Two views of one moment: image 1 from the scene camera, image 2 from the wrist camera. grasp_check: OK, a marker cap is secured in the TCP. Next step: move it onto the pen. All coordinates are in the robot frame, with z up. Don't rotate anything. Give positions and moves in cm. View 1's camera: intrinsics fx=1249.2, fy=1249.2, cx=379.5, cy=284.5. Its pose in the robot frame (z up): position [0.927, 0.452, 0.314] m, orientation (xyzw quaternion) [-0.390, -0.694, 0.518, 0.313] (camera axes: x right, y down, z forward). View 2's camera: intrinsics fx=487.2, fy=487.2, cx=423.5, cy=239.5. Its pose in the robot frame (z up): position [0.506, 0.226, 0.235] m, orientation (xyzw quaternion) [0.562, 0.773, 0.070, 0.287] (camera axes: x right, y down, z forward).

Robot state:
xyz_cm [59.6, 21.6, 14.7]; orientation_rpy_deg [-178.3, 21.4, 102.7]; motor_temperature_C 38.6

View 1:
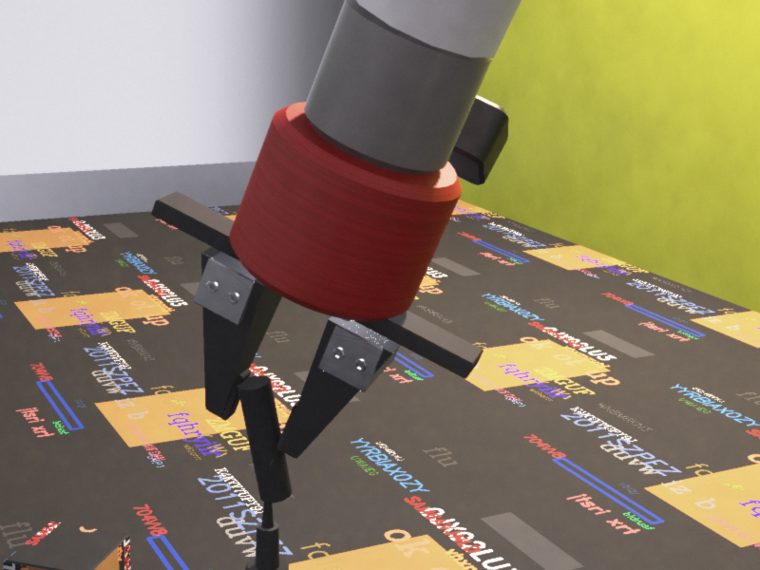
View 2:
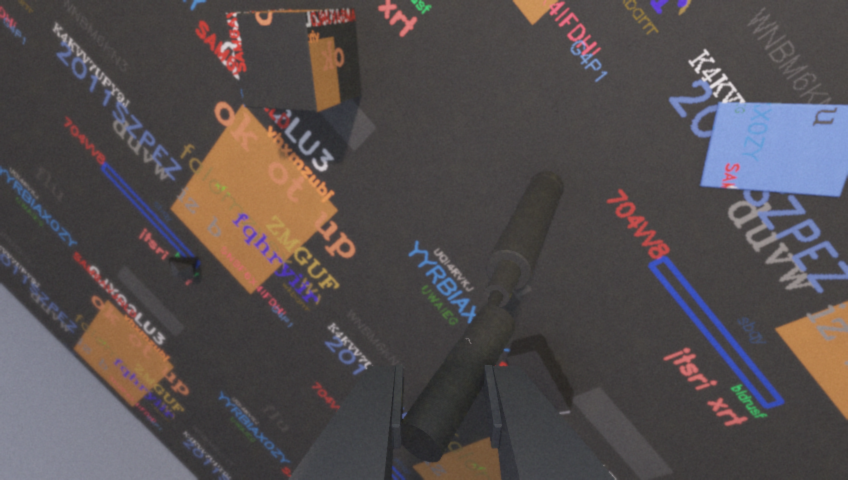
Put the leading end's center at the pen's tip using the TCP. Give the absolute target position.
[59.7, 21.3, 14.5]
